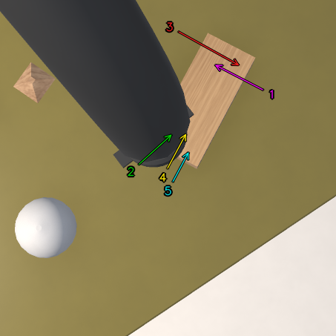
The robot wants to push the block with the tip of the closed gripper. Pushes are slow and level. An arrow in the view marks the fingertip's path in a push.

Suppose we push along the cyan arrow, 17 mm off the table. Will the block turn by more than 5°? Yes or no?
No
